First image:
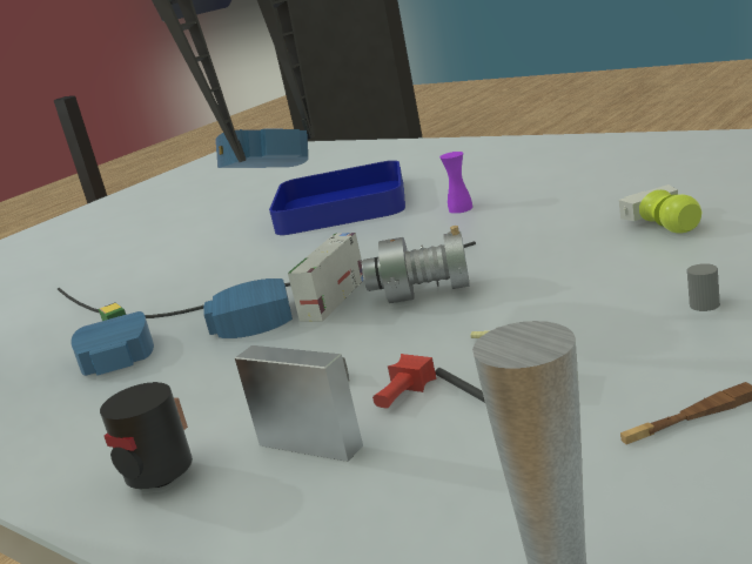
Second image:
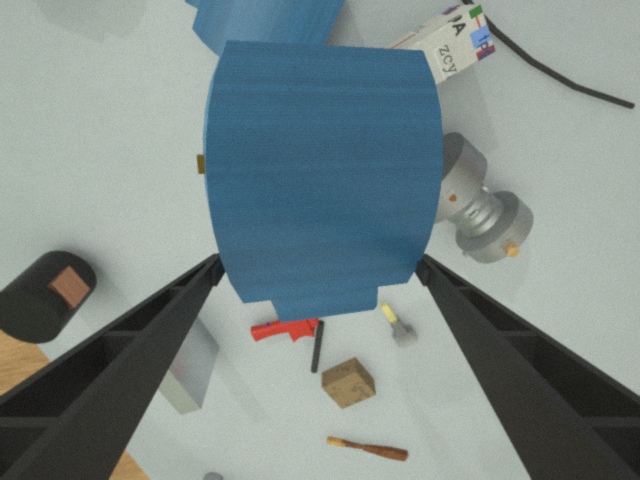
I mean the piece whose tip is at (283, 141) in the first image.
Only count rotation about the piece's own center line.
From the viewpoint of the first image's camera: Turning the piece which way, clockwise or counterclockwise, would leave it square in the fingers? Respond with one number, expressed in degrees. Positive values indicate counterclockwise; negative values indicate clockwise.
17
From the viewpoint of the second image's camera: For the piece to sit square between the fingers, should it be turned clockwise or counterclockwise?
Clockwise
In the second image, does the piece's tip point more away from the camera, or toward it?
Away
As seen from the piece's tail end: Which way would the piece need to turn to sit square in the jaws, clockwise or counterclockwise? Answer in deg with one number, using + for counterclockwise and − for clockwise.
-17
